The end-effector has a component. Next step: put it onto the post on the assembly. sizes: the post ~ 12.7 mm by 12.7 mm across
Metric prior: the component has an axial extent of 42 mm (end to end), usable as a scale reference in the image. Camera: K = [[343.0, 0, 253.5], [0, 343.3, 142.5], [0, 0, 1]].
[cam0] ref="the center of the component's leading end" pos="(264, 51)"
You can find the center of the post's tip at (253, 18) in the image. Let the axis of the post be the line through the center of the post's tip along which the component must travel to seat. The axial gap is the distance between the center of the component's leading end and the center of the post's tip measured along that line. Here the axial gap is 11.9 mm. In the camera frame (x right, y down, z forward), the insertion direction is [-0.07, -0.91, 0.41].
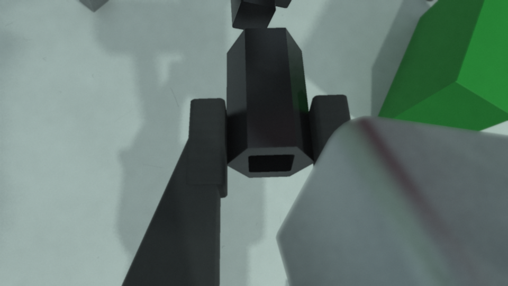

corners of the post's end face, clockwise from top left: (241, 0), (276, 8), (264, 33), (231, 27)
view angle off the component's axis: 49°
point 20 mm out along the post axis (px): (257, 64)
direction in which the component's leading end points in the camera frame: [-0.03, -0.90, 0.44]
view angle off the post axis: 46°
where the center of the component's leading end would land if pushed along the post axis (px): (261, 25)
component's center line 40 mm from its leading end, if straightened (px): (275, 157)

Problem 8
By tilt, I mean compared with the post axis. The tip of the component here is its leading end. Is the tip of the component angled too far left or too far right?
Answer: Too far right

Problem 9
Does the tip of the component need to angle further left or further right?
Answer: Further left

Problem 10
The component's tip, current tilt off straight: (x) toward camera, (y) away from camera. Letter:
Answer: y

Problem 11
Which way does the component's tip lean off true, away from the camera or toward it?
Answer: Away

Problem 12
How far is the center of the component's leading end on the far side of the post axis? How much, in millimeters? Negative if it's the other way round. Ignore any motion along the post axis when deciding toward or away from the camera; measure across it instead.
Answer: 4

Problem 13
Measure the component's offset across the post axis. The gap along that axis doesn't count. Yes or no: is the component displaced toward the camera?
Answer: No

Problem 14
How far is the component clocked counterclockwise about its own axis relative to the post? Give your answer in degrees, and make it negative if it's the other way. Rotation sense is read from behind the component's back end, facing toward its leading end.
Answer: 19

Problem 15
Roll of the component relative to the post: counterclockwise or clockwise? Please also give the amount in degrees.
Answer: counterclockwise, 19°
